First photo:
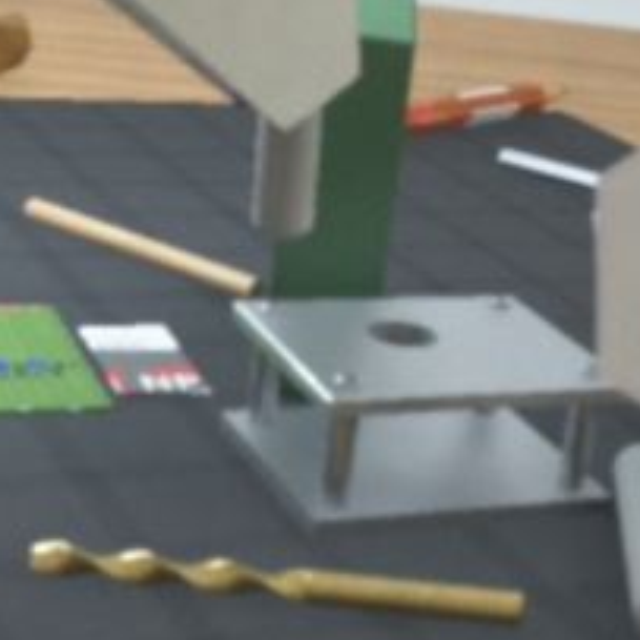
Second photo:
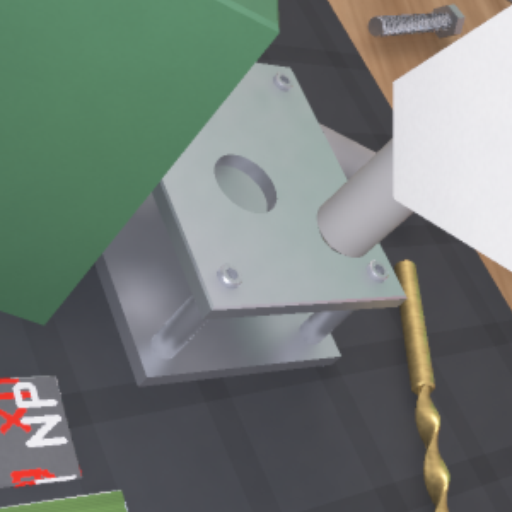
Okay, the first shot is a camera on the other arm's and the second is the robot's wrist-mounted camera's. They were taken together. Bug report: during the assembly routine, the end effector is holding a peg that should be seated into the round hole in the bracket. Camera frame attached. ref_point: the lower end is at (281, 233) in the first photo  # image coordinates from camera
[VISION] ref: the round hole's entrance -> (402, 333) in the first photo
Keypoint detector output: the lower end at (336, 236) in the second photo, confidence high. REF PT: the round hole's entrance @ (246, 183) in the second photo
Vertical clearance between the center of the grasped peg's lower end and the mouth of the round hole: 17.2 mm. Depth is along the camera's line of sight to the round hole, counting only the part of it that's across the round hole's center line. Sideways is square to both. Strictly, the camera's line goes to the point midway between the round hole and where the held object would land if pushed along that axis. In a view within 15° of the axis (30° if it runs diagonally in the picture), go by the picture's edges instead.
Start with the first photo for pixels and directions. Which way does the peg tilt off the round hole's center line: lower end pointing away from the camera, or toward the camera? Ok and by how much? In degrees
Away, 1 degree
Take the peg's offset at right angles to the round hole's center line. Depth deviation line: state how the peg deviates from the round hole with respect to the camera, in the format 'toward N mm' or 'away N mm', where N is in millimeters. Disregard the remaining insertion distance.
toward 5.9 mm
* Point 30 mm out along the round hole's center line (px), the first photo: (425, 170)
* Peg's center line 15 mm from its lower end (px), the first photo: (287, 148)
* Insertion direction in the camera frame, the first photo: [-0.15, 0.93, 0.33]
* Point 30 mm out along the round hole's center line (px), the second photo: (343, 72)
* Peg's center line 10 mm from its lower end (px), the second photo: (375, 200)
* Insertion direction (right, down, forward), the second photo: [-0.57, 0.60, 0.56]
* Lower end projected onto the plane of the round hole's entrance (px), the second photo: (276, 295)
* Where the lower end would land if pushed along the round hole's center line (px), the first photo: (270, 328)
